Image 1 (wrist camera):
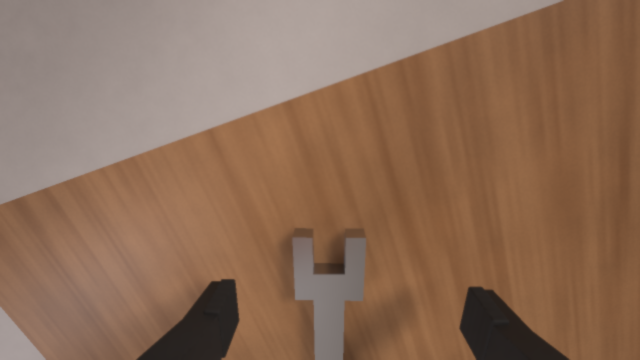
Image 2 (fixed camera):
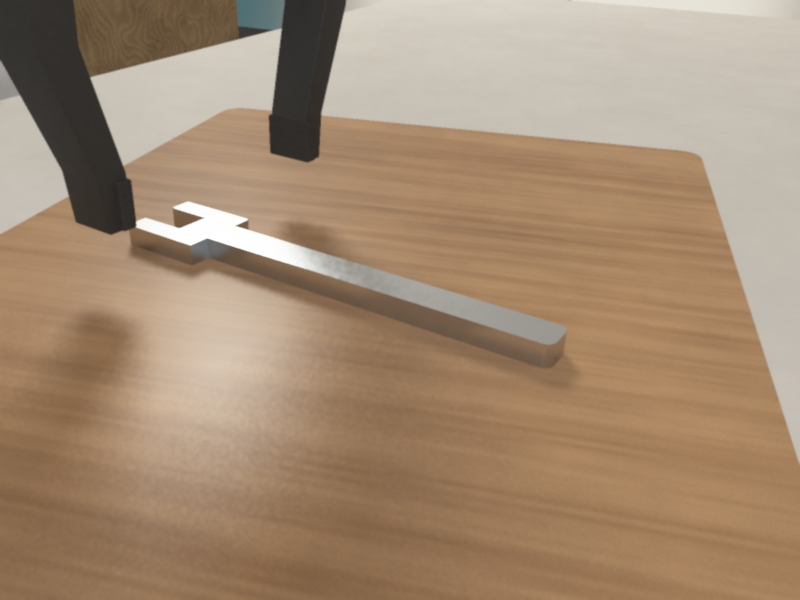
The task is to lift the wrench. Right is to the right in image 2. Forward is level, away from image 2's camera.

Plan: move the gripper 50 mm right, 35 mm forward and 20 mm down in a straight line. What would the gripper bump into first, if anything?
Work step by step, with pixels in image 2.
Path of the gripper's tip: (211, 185) to (349, 207)
Height above the table: 22 mm to 2 mm
After 43 mm, a finger hits the wrench at (213, 227).
Answer: The wrench
